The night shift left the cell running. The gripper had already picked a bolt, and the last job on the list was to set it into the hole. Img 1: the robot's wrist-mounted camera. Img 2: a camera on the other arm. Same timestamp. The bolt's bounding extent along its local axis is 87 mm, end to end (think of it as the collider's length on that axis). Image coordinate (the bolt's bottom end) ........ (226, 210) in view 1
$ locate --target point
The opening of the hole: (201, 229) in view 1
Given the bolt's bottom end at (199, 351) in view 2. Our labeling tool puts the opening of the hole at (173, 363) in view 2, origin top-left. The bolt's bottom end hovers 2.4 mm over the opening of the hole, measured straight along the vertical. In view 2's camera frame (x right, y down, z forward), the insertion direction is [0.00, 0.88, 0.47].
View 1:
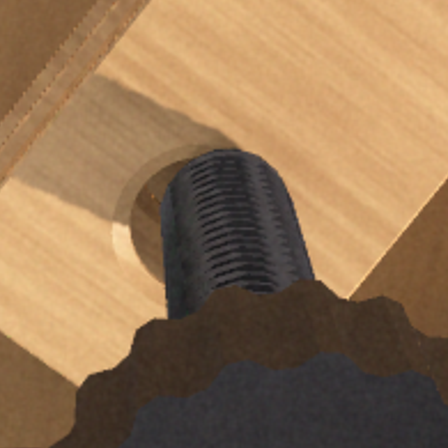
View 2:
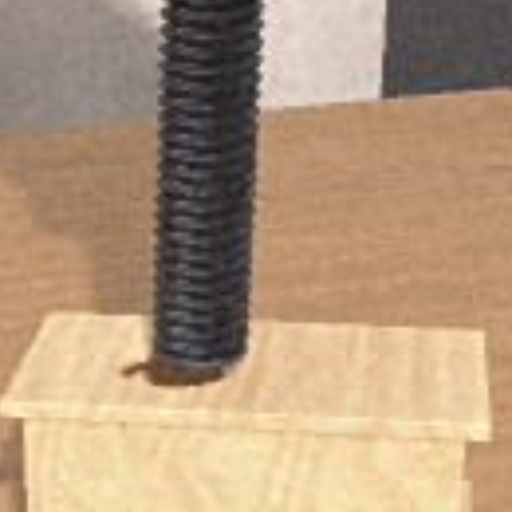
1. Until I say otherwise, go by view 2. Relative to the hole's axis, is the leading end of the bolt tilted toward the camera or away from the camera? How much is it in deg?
away, 2°

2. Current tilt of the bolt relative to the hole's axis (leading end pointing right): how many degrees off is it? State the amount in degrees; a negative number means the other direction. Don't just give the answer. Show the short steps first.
Leading end at (199, 351)
50 mm back along its center line: (211, 36)
If it were straight, that would be at (203, 33)
The difference has a component of 8.3 px right
At about 6.76 px/mm, that's 8.3 / 6.76 = 1.2 mm
Its tail end leans asin(1.2 / 50) = 1° that way, so its leading end points left
Answer: -1

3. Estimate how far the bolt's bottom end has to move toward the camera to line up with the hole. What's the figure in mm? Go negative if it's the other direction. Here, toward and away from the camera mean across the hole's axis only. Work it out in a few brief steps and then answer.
View 2: leading end at (199, 351), hole at (173, 363)
View 1: leading end at (226, 210), hole at (201, 229)
Let g be the gap along the axis, d the offset away from view 2's camera, and s the offset to the right in view 2
s ≈ 4.2 mm
In view 2 it looks 1.9 mm out along the axis: 0.93 g + 0.36 d = 1.9
In view 1 it looks 3.0 mm across the axis (right is positive): -0.85 d + 0.52 s = 3.0
Solving: g = 2.4 mm, d = -1.0 mm
Answer: -1.0
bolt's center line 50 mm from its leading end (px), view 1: (259, 389)
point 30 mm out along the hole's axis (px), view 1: (201, 327)
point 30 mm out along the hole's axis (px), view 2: (174, 180)
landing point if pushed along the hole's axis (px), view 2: (199, 365)
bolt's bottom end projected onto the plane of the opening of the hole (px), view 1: (225, 204)

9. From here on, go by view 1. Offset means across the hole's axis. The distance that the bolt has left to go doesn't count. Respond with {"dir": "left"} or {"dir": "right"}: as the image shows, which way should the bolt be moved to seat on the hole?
{"dir": "left"}

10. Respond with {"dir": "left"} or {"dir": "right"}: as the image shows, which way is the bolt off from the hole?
{"dir": "right"}
